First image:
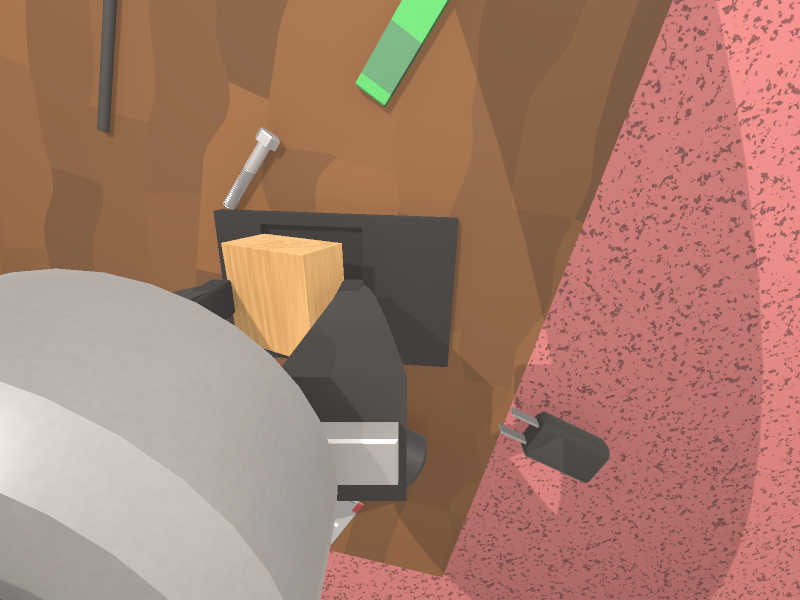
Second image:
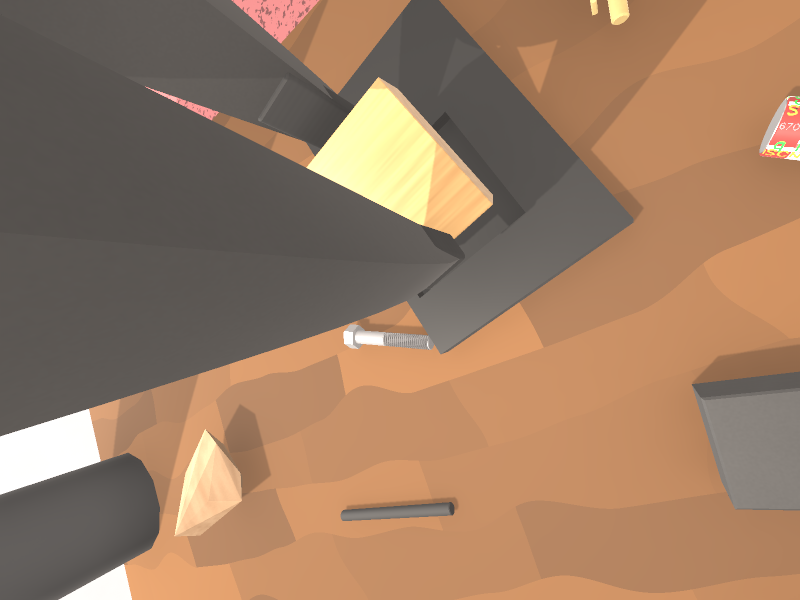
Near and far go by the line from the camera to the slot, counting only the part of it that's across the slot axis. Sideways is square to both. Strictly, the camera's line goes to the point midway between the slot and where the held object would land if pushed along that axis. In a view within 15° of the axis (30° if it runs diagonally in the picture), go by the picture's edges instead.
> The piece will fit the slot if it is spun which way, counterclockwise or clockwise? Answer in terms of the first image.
clockwise
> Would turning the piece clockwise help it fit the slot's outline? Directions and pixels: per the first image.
Yes.
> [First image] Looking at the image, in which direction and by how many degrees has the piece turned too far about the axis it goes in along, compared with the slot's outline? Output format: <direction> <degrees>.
counterclockwise 2
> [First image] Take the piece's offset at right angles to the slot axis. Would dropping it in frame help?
Yes
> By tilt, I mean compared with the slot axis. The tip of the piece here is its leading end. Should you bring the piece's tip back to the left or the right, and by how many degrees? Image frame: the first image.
The left, 25°
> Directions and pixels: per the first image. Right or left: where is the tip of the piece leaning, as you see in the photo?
right
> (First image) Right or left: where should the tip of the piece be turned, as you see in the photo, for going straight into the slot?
left
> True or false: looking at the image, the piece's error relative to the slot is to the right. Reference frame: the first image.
True
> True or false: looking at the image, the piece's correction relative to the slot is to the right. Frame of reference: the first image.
False
